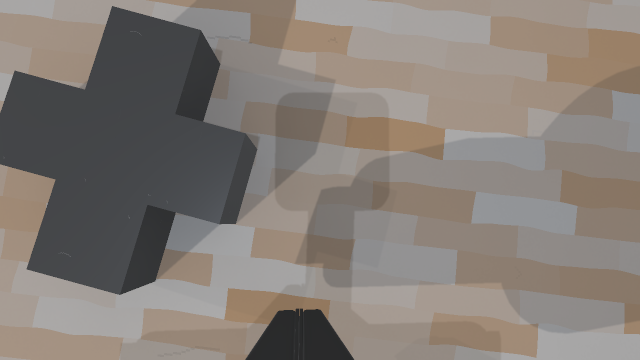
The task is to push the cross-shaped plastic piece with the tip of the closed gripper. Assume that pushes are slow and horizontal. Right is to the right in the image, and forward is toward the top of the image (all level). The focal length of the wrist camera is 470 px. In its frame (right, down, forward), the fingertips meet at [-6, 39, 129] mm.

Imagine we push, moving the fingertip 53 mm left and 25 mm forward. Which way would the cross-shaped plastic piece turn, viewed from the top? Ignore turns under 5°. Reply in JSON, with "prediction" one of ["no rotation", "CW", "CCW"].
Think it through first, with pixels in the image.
The push goes from [299, 321] to [107, 229].
In the image, it goes mostly left.
The center of mass is at [135, 154]. Projected to the push's height, it's at [123, 149].
The push's line passes below the center of mass.
Pushing left, below the center of mass, turns it clockwise.
Answer: {"prediction": "CW"}
